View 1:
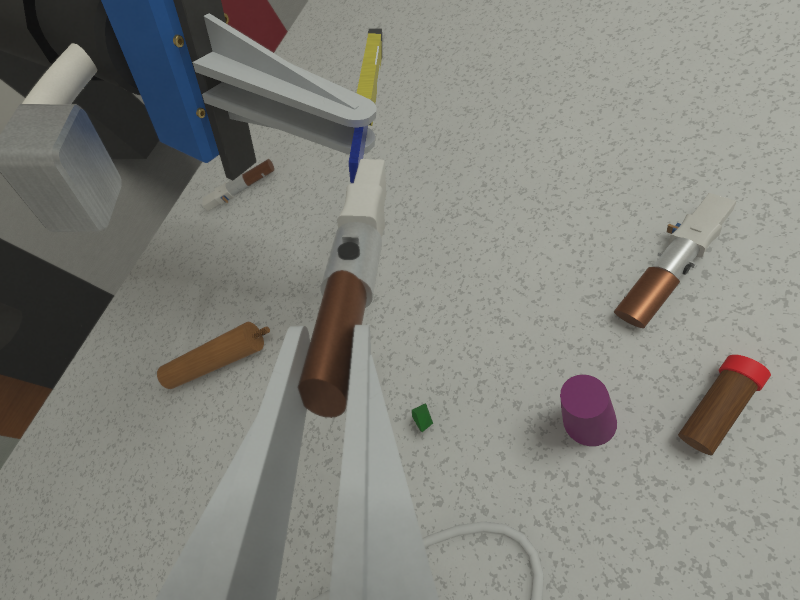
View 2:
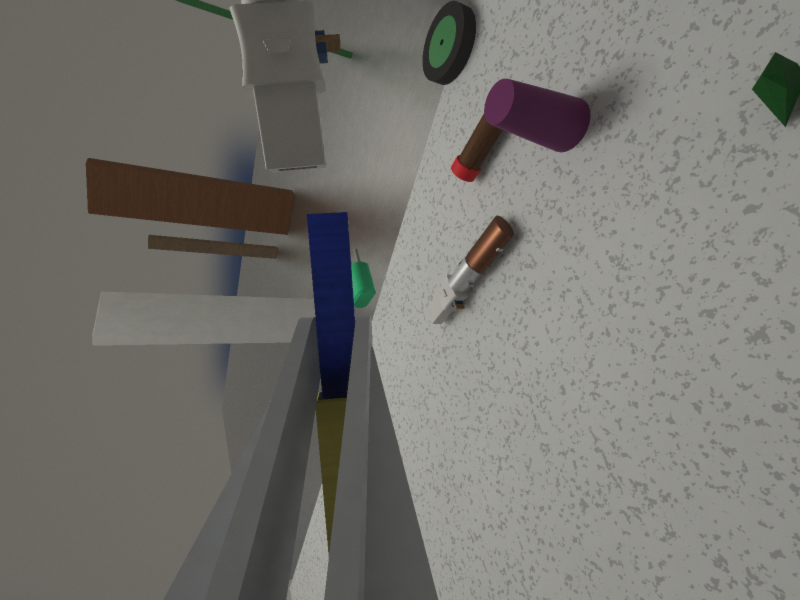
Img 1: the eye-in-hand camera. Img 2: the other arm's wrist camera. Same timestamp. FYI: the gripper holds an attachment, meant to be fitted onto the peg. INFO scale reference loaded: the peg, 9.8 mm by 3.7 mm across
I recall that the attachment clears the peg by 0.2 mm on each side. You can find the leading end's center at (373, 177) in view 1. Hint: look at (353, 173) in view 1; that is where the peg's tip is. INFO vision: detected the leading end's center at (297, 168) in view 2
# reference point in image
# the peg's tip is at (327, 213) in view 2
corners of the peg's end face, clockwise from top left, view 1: (348, 162), (357, 162), (359, 183), (350, 183)
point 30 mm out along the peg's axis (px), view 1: (345, 223)
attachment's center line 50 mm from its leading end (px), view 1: (351, 272)
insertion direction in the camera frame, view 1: [0.04, -0.79, 0.61]
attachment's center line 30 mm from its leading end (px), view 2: (279, 41)
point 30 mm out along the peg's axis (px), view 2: (317, 82)
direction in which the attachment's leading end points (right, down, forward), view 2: [0.10, 0.97, 0.22]
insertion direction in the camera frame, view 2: [0.05, 0.99, 0.16]
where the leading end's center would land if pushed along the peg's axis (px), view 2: (301, 216)
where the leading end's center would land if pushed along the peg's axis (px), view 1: (376, 157)

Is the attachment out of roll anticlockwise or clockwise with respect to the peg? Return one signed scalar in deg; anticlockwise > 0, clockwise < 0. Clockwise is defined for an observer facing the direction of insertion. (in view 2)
2

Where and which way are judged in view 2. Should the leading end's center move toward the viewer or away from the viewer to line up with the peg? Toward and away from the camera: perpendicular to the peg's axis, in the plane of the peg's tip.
toward

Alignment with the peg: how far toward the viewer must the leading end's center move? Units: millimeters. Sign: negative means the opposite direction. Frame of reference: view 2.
9.8

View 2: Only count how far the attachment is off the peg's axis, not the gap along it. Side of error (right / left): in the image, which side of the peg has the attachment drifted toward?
Left

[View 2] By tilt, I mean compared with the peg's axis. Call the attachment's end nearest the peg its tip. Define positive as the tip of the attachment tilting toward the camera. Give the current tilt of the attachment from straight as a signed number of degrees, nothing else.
-3

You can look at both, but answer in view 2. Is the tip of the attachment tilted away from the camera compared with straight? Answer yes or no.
yes

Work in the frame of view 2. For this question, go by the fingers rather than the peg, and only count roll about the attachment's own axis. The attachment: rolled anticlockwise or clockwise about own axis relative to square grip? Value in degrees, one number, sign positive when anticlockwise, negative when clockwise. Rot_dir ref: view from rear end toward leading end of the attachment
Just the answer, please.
2
